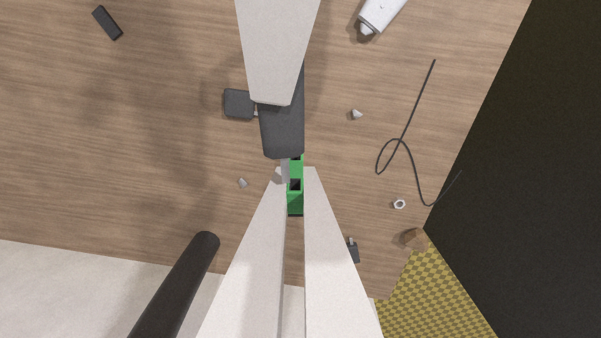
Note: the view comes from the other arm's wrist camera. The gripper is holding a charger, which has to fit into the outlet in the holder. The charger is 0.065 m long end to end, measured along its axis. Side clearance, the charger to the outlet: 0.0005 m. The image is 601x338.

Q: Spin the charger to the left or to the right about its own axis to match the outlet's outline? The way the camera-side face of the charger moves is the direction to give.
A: left
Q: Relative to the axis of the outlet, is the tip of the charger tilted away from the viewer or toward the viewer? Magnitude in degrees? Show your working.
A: If it were straight, the charger would be seen about 44° from end-on
It's seen about 53° from end-on
Its back end leans 53 - 44 = 9° away from the viewer, so its tip points toward the viewer
=> 9° toward
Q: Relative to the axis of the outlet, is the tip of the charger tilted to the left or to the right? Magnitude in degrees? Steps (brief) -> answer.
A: Tip at (284, 166)
30 mm back along its center line: (280, 115)
If it were straight, that would be at (280, 120)
The difference has a component of 0.4 px to the left
At about 2.19 px/mm, that's 0.4 / 2.19 = 0.2 mm
Its back end leans asin(0.2 / 30) = 0° that way
=> 0°
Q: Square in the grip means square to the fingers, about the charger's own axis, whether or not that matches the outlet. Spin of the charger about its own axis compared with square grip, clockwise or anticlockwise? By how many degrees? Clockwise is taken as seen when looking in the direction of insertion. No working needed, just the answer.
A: 8° anticlockwise
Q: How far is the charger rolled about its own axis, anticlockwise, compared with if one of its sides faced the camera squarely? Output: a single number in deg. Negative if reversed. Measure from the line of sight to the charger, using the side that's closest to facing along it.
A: 2
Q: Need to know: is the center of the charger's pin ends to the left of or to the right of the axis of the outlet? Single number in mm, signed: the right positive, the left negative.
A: -6.2
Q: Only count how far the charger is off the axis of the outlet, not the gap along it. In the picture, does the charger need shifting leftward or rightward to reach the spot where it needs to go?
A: It needs shifting rightward.
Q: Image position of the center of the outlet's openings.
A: (295, 169)
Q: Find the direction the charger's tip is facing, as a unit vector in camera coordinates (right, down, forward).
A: [0.02, 0.79, 0.62]
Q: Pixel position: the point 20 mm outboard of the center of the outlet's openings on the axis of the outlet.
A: (294, 140)
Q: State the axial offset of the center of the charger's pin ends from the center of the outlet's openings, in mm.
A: 2.1
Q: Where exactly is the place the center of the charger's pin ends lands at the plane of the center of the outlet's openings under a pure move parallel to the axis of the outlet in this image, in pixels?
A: (284, 169)
